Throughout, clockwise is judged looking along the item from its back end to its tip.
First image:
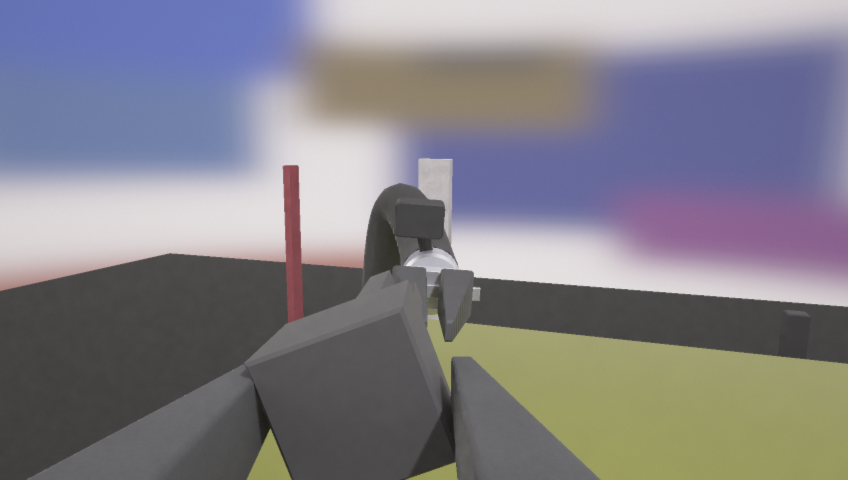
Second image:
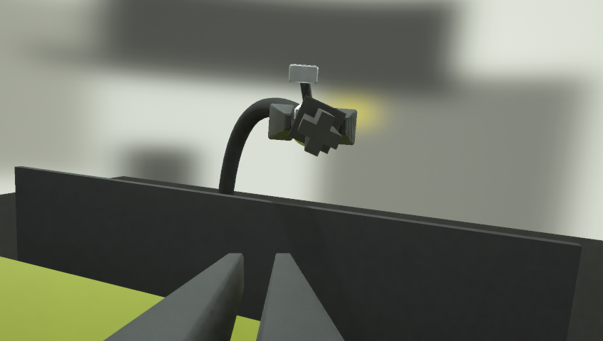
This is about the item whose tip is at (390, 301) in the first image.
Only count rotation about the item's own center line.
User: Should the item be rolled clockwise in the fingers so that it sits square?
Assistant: Yes
